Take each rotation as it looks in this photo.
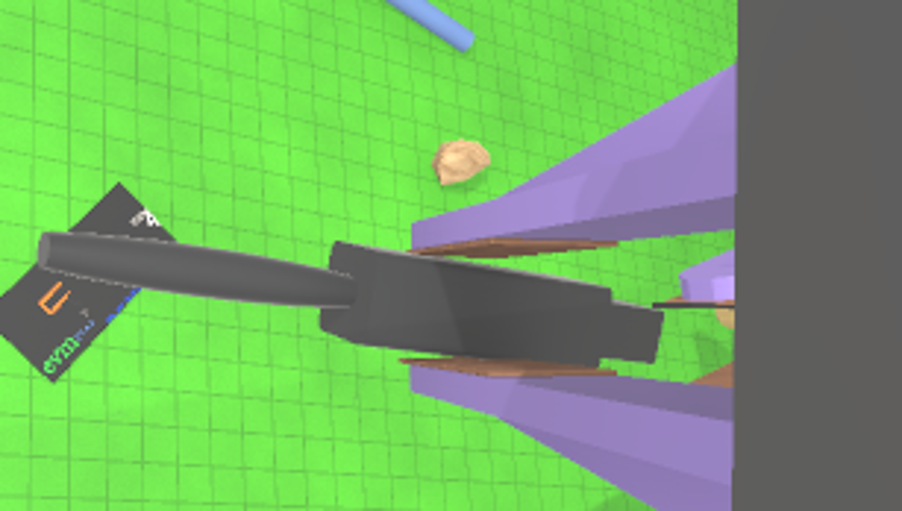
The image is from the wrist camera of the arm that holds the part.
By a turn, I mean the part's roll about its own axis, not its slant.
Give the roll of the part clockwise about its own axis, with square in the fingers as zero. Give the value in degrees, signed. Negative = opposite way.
8.9
